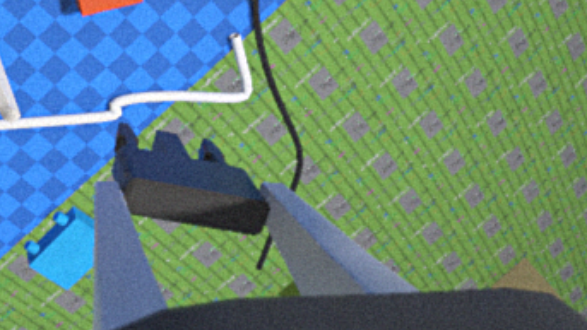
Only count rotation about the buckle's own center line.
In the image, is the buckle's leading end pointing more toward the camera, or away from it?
Away
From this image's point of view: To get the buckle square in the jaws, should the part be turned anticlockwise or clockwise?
Anticlockwise
